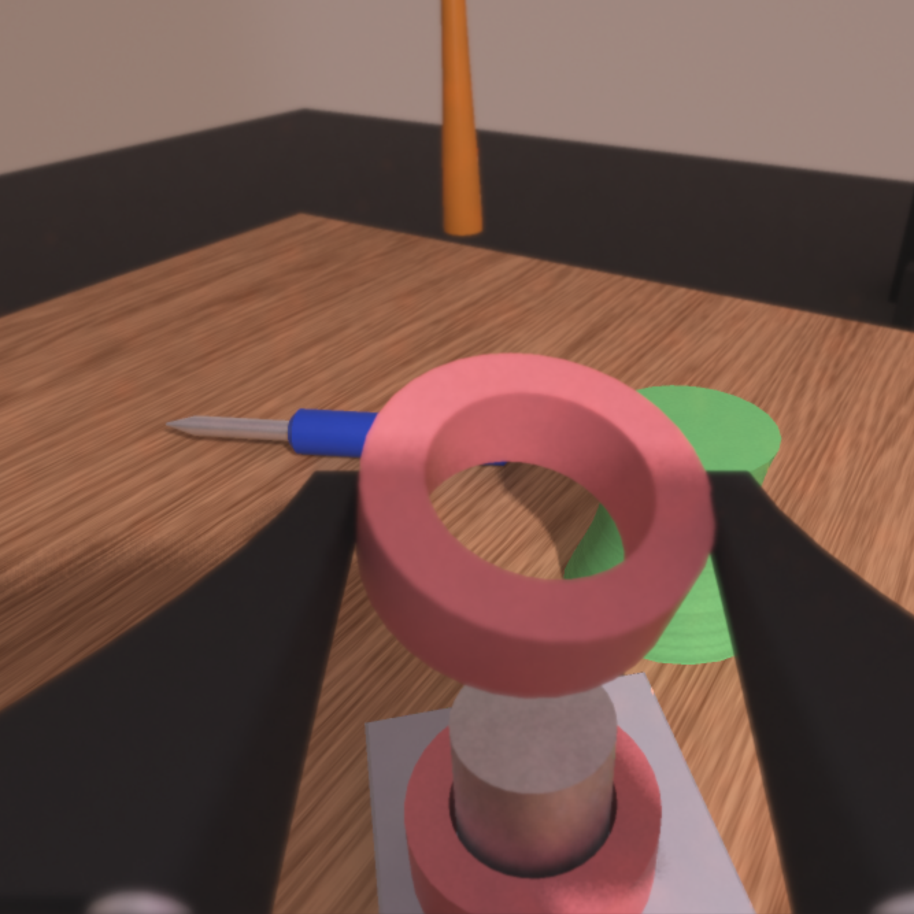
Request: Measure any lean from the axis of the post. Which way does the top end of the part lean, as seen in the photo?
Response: Right
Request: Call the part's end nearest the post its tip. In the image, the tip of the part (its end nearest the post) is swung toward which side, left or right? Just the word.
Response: left
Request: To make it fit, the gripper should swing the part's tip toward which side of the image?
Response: Right
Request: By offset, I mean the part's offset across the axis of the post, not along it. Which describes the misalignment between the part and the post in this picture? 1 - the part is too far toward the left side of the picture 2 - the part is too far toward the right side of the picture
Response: 1
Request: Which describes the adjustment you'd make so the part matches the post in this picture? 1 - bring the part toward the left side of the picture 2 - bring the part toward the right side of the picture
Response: 2
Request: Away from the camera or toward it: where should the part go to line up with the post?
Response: Away from it
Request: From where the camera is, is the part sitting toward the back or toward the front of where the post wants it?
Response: front
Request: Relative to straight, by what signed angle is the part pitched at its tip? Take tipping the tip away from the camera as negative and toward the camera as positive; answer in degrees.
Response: -17.3°
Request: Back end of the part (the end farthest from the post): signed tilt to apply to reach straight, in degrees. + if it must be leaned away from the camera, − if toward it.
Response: 17.3°
